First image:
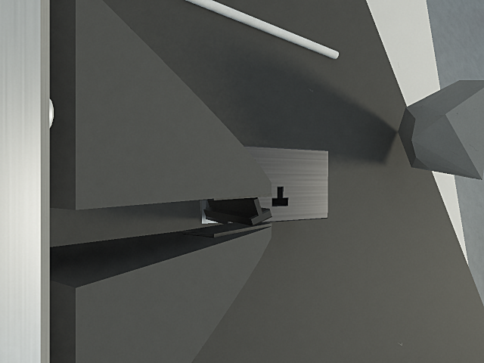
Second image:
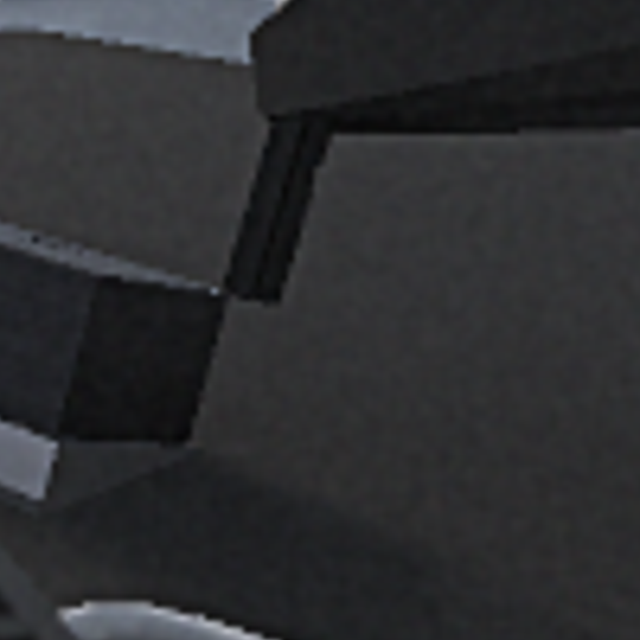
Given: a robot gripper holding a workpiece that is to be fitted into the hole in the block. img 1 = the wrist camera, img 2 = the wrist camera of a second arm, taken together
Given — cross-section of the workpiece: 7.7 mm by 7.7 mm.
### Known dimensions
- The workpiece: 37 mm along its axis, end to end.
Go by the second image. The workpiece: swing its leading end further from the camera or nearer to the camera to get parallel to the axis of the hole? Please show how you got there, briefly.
If it were straight, the workpiece would be seen about 86° from end-on
It's seen about 84° from end-on
Its back end leans 86 - 84 = 2° nearer to the camera, so its leading end points further from the camera
Answer: nearer
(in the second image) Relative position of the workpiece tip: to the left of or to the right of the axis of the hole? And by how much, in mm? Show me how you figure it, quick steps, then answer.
Leading end at [246, 298], hole at [46, 243]
Gap along the axis ≈ 0.6 mm
Pushed straight in, it lands at [244, 303]
Its miss has a component of 206.7 px to the right
Scale that way ≈ 7.12 px/mm
Offset = 206.7 / 7.12 = 29.0 mm
Answer: 29.0 mm right
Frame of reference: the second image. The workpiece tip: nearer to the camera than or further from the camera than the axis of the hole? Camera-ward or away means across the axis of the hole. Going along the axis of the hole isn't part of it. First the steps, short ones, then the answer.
The second image: leading end at [246, 298], hole at [46, 243]
The first image: leading end at [210, 203], hole at [280, 196]
Let g be the gap along the axis, d the offset away from the second image's camera, and s the offset to the right in the second image
s ≈ 29.0 mm
In the second image it looks -0.6 mm out along the axis: 1.0 g + 0.07 d = -0.6
In the first image it looks 5.0 mm across the axis (down is positive): 0.78 d + 0.63 s = 5.0
Solving: g = 0.6 mm, d = -17.0 mm
Answer: nearer
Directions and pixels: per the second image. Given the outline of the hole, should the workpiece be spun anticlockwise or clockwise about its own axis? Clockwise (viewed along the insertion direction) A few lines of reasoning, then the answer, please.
Across its leading end, its midline runs from [222, 291] to [270, 306]
Matched to the hole, that would run from [225, 291] to [267, 306]
So it's rolled about 20° anticlockwise
Answer: clockwise
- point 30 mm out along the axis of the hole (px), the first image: [328, 200]
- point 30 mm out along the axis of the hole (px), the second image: [99, 43]
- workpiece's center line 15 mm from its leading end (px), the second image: [278, 192]
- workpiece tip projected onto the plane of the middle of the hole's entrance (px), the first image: [210, 203]
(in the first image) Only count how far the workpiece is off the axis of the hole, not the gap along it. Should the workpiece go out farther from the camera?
Yes
